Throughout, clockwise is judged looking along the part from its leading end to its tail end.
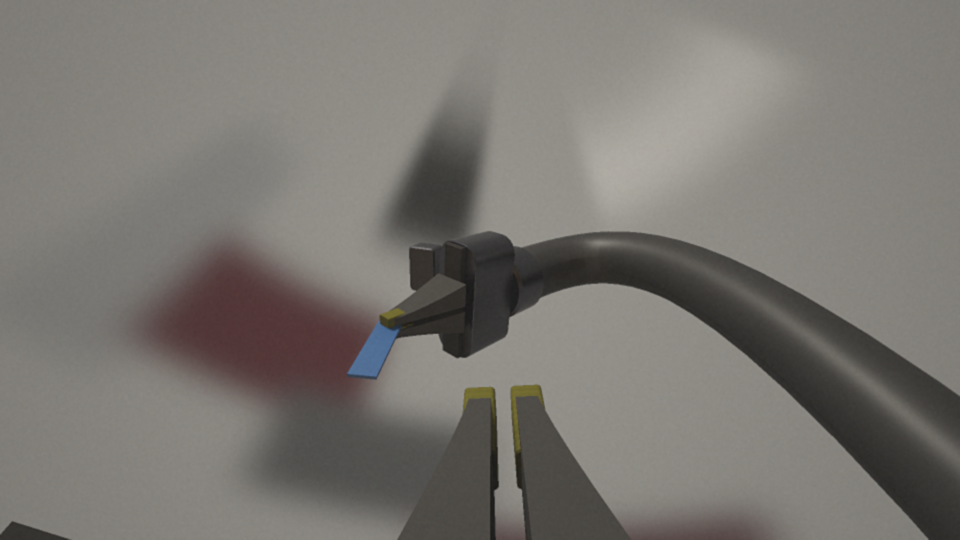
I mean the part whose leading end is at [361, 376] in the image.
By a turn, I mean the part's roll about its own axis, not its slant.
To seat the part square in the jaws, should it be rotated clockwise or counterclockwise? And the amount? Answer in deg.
1° counterclockwise
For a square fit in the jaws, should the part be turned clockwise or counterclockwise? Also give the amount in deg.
1° counterclockwise
